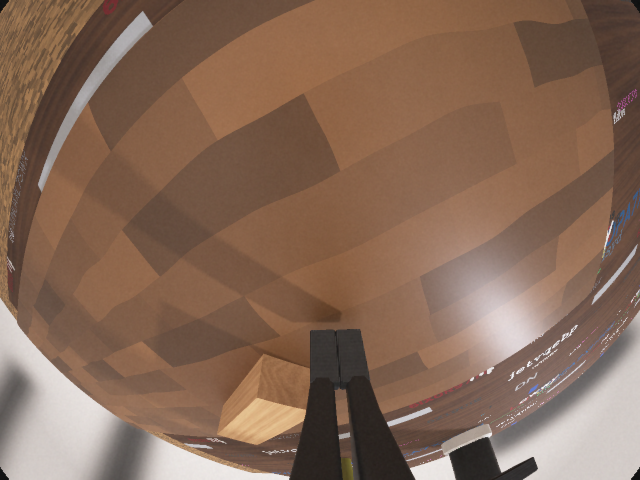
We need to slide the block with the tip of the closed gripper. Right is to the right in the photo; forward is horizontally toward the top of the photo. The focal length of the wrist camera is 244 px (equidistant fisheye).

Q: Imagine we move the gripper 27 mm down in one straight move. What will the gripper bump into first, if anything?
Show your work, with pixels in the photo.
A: Path of the gripper's tip: [335, 334] to [331, 293]
Height above the table: 5 mm to -23 mm
After 6 mm, a finger hits the table at [335, 329].
Answer: The table
